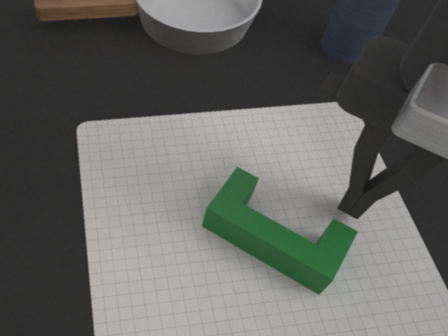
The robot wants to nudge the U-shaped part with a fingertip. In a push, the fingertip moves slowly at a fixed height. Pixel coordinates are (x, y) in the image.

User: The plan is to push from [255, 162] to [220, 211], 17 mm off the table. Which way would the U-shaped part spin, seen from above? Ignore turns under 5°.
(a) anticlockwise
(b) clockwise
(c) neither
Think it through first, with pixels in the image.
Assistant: In the image, it goes mostly down.
The center of mass is at [273, 233].
The push's line passes left of the center of mass.
Pushing down, left of the center of mass, turns it counterclockwise.
Answer: a
